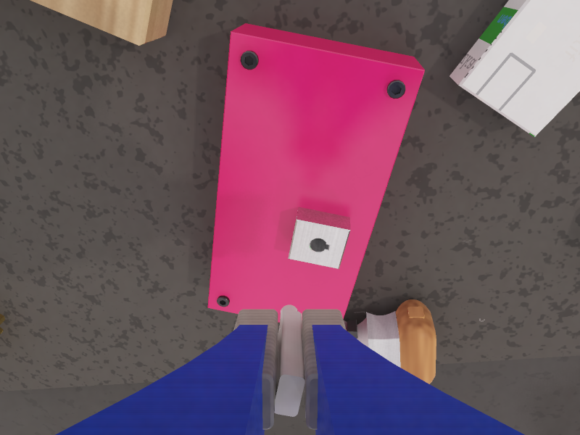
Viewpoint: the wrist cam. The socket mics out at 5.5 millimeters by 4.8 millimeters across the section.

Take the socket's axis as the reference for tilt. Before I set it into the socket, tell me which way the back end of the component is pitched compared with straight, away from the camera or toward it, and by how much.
Toward the camera by 20°
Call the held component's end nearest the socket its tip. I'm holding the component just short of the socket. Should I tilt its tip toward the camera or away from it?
Toward the camera.
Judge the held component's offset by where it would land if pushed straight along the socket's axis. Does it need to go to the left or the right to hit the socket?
right
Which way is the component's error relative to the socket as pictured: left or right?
Left
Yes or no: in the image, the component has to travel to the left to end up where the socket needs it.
No
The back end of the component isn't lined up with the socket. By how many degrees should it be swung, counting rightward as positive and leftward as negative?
-4°
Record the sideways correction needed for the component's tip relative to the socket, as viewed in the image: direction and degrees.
Right, 4°
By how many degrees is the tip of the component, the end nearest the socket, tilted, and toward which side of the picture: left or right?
4° to the left
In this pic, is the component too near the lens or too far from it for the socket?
Too far
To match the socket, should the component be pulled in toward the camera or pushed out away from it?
Pulled in
